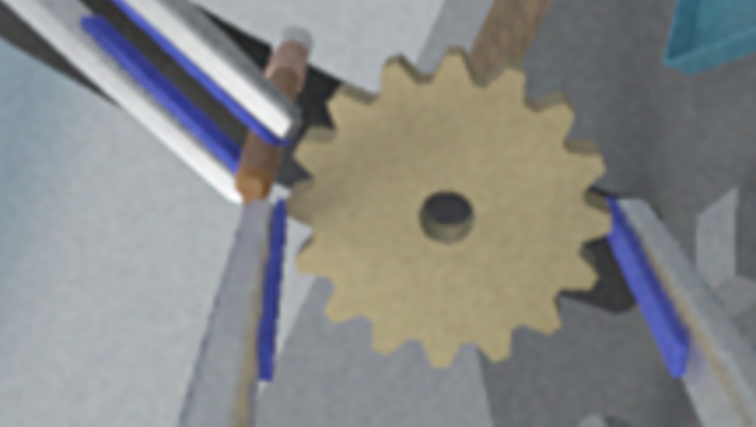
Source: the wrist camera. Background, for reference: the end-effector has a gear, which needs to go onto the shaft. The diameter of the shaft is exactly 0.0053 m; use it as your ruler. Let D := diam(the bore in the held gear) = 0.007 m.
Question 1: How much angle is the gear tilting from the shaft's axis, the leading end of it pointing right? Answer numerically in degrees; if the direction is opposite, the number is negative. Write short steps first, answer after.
Leading end at (449, 200)
10 mm back along its center line: (445, 223)
If it were straight, that would be at (453, 229)
The difference has a component of 8.3 px left
At about 8.27 px/mm, that's 8.3 / 8.27 = 1.0 mm
Its tail end leans asin(1.0 / 10) = 6° that way, so its leading end points right
Final answer: +6
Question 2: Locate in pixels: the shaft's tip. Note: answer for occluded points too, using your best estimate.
(252, 188)
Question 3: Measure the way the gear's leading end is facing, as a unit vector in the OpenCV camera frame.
[0.11, -0.13, 0.99]
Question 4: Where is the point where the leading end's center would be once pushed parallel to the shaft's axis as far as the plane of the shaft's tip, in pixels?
(448, 191)
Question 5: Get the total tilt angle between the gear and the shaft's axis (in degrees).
7°
